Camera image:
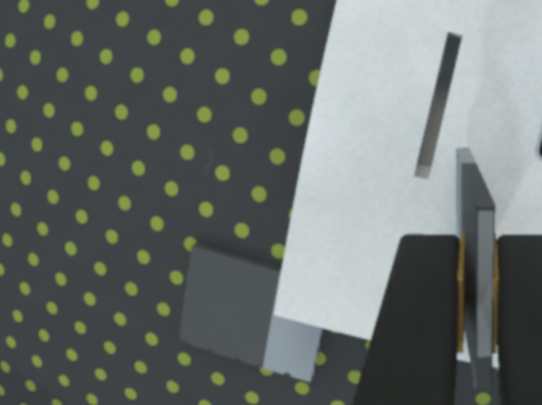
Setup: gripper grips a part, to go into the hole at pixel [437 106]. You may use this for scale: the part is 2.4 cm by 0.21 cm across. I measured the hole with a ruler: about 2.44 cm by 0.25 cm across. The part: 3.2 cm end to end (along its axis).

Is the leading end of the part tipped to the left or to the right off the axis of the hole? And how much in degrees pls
Left, 4°

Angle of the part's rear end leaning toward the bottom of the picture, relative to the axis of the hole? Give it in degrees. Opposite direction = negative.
4

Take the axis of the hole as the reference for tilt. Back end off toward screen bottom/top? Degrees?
Toward screen bottom, 4°

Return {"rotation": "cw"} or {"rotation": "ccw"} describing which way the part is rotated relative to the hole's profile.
{"rotation": "ccw"}

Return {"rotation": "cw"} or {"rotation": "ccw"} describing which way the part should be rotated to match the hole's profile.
{"rotation": "cw"}

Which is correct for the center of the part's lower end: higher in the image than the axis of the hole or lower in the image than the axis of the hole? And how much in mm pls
Lower, 18 mm

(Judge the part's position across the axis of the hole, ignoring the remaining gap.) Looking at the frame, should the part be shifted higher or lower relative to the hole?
Higher

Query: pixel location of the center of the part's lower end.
(462, 219)

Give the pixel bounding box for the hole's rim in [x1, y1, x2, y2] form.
[413, 31, 462, 180]

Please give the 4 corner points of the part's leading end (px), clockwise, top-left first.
(455, 147), (468, 146), (468, 286), (456, 286)

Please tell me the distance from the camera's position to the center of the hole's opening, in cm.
10.6 cm

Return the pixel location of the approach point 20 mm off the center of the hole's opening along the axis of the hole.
(433, 116)

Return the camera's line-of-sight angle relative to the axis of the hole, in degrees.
4°

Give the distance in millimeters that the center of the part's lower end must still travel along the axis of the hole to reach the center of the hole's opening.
Unclear from nearly end-on: roughly 0 to 5 mm. A side view would help.

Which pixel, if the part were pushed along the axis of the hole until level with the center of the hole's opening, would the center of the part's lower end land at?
(462, 215)

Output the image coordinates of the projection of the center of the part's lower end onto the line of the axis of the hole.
(437, 107)
